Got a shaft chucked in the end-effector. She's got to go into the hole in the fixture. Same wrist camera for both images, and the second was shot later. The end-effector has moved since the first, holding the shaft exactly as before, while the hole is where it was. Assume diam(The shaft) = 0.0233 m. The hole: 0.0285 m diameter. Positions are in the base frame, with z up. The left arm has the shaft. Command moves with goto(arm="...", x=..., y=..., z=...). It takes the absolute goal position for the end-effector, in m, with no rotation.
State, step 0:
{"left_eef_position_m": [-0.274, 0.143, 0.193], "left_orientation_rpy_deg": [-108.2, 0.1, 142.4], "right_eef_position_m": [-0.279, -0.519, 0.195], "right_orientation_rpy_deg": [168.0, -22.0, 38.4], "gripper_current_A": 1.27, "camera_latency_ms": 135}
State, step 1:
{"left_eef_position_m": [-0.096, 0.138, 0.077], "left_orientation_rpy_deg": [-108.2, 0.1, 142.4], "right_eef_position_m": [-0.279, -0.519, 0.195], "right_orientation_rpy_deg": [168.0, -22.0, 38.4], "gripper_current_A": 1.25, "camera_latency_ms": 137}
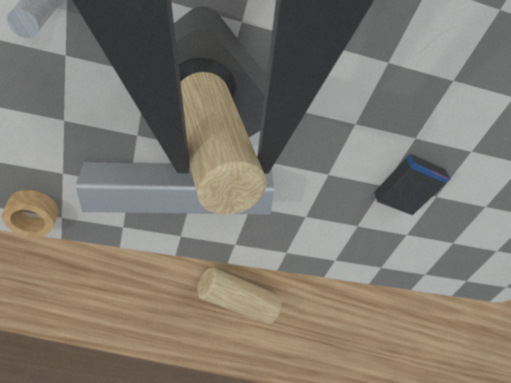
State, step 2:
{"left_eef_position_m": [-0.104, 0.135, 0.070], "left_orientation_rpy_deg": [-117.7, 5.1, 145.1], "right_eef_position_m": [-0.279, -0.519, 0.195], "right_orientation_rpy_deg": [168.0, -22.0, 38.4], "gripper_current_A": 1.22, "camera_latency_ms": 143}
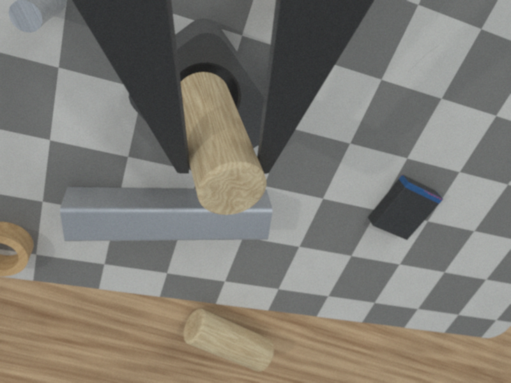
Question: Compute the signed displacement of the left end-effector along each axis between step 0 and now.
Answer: [0.170, -0.008, -0.123]
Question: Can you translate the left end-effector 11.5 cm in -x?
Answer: goto(arm="left", x=-0.219, y=0.135, z=0.070)
